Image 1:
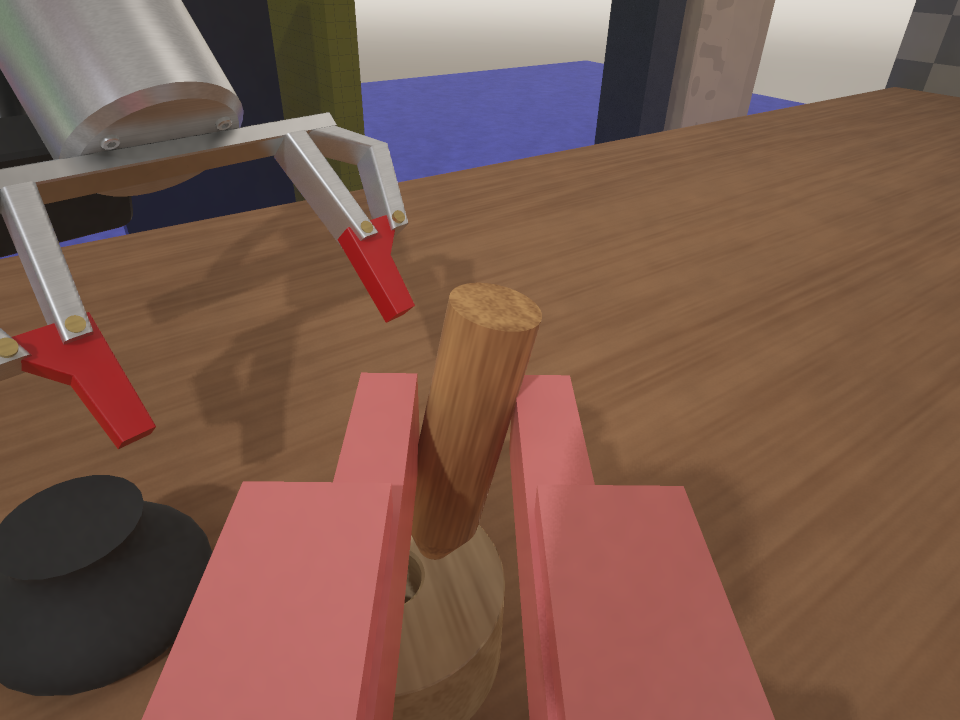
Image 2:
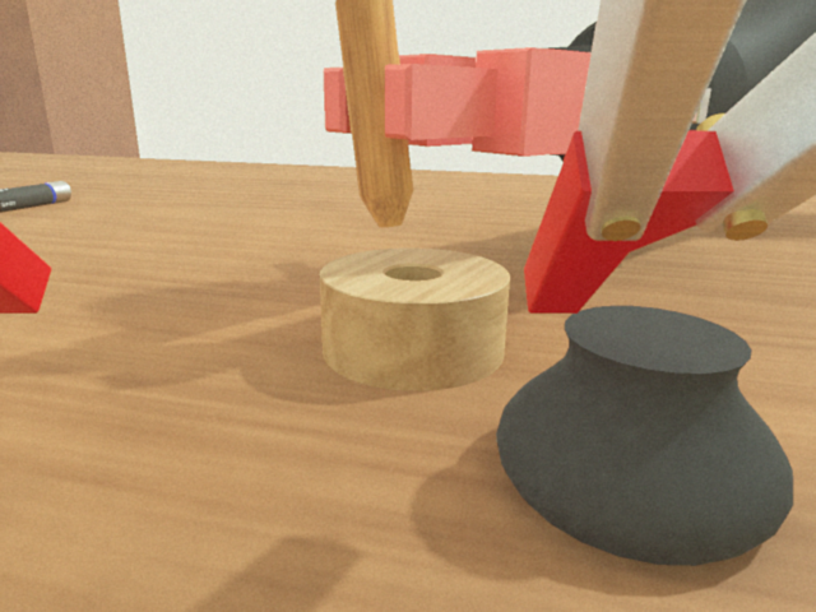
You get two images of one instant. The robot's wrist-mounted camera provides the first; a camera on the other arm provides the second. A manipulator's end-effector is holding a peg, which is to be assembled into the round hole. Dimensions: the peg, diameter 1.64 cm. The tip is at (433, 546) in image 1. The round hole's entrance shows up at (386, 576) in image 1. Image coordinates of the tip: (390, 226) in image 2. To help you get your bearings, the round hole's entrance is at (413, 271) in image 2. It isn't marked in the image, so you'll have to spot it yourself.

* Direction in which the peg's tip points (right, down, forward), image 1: [-0.20, 0.82, 0.54]
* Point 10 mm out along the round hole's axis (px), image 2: (413, 238)
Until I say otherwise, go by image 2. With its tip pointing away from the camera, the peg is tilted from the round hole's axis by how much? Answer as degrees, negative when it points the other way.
-8
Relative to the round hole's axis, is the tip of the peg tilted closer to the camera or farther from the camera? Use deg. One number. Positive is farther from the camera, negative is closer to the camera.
-8
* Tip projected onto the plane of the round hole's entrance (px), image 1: (434, 579)
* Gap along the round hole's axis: 1.15 cm
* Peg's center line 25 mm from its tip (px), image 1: (454, 466)
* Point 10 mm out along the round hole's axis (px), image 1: (383, 548)
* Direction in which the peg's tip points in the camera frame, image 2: [0.11, 0.97, 0.20]
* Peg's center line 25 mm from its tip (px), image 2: (380, 141)
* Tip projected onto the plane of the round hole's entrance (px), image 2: (390, 263)
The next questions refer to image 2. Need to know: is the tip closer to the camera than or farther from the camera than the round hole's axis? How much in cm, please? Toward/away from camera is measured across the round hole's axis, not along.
0.91 cm farther
